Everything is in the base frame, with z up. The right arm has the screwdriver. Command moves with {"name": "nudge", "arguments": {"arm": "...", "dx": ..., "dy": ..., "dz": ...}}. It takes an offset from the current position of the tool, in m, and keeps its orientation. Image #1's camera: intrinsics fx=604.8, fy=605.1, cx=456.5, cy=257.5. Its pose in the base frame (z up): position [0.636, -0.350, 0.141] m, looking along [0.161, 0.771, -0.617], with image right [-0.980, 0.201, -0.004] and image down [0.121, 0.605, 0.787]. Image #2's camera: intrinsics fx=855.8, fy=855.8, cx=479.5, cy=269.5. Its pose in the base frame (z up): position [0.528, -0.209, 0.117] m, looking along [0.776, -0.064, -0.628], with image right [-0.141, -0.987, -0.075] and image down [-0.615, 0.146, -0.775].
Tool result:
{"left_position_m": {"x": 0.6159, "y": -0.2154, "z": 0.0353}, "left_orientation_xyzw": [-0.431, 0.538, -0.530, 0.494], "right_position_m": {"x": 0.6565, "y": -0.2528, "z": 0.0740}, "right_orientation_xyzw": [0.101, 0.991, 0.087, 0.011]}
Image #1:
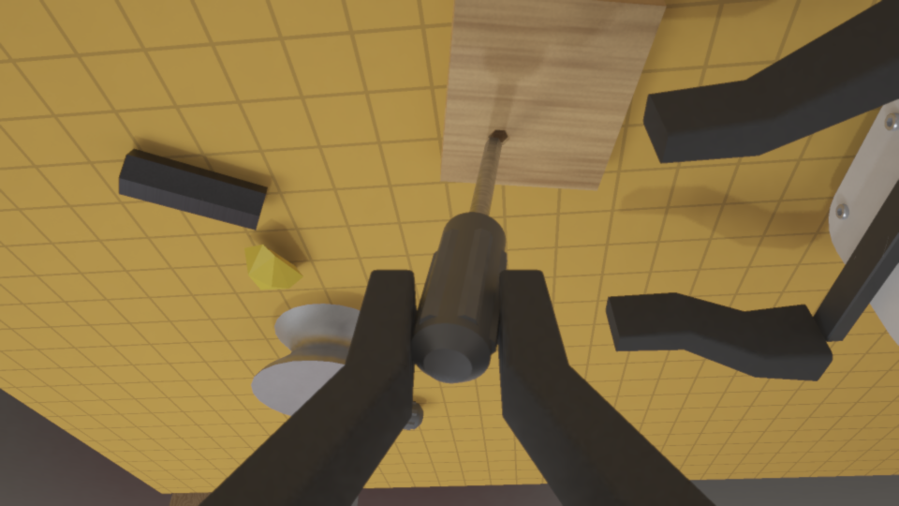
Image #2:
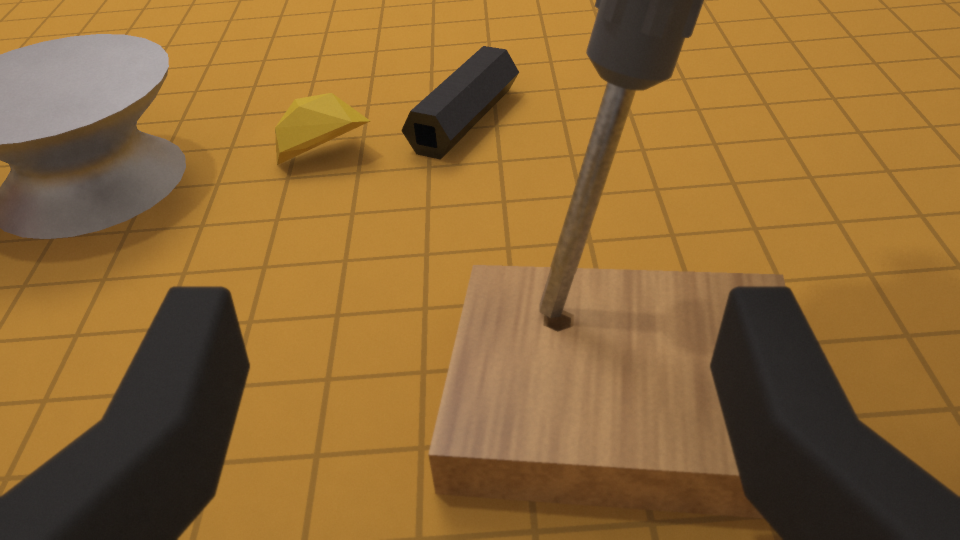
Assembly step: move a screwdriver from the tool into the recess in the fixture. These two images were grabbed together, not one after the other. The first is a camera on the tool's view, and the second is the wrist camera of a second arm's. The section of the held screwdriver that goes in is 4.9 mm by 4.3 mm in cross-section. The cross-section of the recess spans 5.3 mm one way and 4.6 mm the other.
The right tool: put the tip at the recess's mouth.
{"name": "nudge", "arguments": {"arm": "right", "dx": -0.0019, "dy": -0.0014, "dz": -0.0008}}

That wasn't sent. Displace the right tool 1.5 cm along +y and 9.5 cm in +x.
{"name": "nudge", "arguments": {"arm": "right", "dx": 0.0950, "dy": 0.0150, "dz": 0.0000}}

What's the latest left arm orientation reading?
[-0.431, 0.538, -0.530, 0.494]
